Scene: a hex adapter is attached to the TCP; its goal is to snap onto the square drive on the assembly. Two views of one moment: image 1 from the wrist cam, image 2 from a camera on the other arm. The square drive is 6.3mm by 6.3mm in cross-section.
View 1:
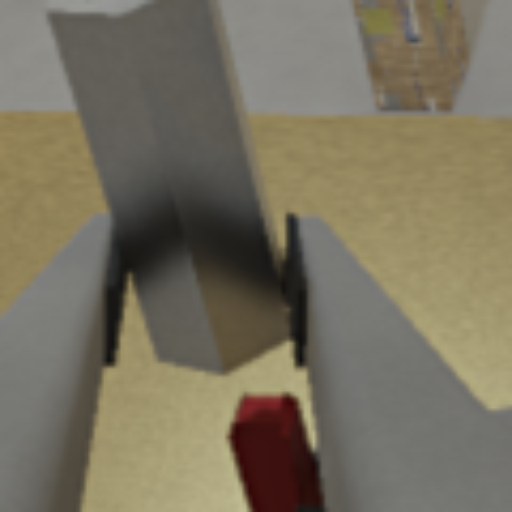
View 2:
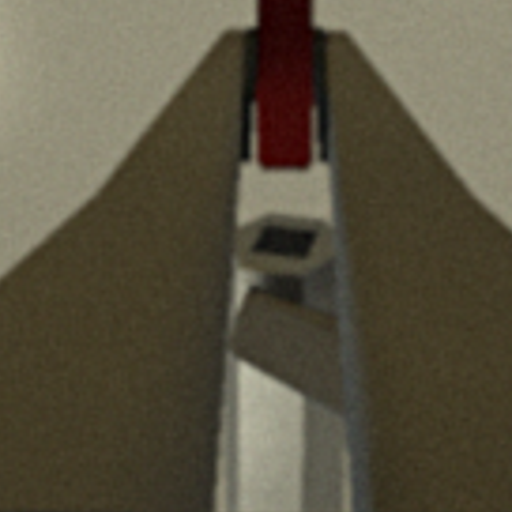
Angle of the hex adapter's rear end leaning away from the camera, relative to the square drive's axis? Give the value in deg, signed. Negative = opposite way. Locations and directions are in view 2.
0.0
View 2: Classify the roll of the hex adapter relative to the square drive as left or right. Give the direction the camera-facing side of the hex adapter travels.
left
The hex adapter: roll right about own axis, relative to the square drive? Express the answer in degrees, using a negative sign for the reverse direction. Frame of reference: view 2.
-14.1
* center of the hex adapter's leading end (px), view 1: [225, 327]
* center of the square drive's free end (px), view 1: [260, 408]
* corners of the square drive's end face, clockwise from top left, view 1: [241, 390], [290, 390], [280, 427], [229, 426]
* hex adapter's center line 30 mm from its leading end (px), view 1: [149, 56]
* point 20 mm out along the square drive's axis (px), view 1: [216, 247]
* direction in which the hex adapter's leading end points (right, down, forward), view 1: [0.22, 0.85, 0.49]
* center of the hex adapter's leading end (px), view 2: [285, 241]
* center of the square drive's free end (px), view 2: [284, 163]
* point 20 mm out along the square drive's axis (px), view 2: [284, 319]
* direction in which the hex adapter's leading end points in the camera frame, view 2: [0.00, -0.97, -0.26]
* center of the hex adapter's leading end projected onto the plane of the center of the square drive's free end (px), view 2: [285, 158]
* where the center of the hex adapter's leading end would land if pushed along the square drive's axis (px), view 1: [248, 408]
